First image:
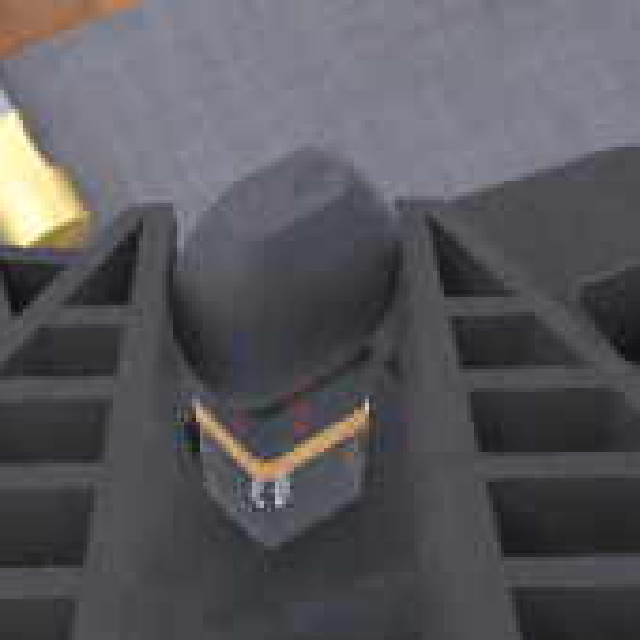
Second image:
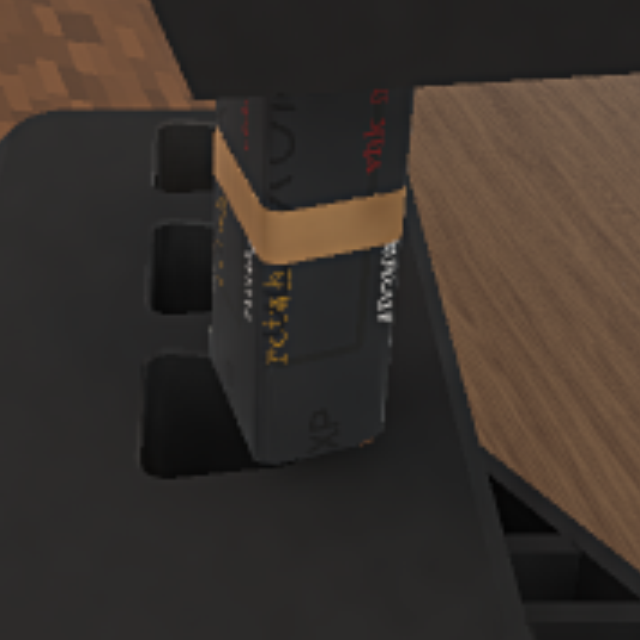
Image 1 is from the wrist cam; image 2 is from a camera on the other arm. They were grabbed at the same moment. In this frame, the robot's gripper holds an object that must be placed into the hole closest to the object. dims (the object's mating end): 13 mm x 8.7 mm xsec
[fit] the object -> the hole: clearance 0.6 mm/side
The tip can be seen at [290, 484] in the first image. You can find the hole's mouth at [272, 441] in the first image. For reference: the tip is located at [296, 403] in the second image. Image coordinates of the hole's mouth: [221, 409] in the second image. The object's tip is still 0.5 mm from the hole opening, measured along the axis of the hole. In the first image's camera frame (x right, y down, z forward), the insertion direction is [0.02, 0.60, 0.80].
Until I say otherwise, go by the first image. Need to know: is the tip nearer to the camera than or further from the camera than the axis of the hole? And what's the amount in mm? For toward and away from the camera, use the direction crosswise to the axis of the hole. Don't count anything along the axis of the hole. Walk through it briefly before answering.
The first image: tip at [290, 484], hole at [272, 441]
The second image: tip at [296, 403], hole at [221, 409]
Let g be the gap along the axis, d the offset away from the first image's camera, and s the offset to the right in the first image
s ≈ 1.4 mm
In the first image it looks -3.8 mm out along the axis: 0.45 g + 0.89 d - 0.01 s = -3.8
In the second image it looks 0.4 mm out along the axis: 0.83 g + 0.17 d + 0.53 s = 0.4
Solving: g = 0.5 mm, d = -4.5 mm
So: Nearer, 4.5 mm

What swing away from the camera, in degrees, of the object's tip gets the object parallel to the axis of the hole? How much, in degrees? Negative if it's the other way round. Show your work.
Tip at [290, 484]
30 mm back along its center line: [286, 308]
If it were straight, that would be at [286, 303]
The difference has a component of 4.8 px nearer to the camera
At about 11.83 px/mm, that's 4.8 / 11.83 = 0.4 mm
Its rear end leans asin(0.4 / 30) = 1° that way, so its tip points further from the camera
So: -1

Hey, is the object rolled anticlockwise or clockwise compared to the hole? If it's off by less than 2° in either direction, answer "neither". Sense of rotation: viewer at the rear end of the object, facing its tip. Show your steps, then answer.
Across its tip, its midline runs from [231, 520] to [347, 449]
Matched to the hole, that would run from [224, 507] to [354, 462]
So it's rolled about 12° anticlockwise
So: Anticlockwise

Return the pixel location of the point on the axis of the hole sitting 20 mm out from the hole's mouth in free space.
[267, 325]

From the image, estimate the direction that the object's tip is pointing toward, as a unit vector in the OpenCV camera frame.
[0.02, 0.59, 0.81]

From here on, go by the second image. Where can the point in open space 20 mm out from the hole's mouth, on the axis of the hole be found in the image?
[224, 117]

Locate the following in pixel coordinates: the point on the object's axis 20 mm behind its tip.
[313, 109]

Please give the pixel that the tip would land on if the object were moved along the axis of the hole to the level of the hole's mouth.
[296, 410]

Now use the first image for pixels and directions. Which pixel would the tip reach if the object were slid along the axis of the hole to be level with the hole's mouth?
[290, 487]
